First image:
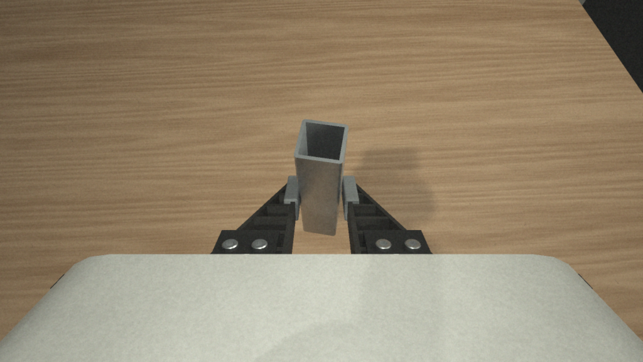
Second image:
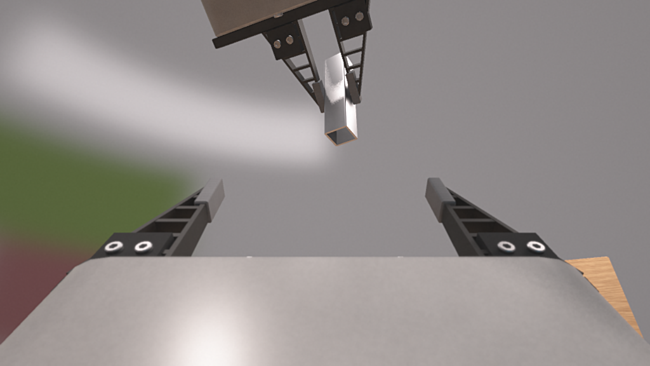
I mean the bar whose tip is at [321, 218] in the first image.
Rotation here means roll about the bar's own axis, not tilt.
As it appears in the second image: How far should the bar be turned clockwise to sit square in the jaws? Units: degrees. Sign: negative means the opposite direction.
10
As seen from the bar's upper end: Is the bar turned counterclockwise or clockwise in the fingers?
Clockwise
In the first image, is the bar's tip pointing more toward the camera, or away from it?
Away
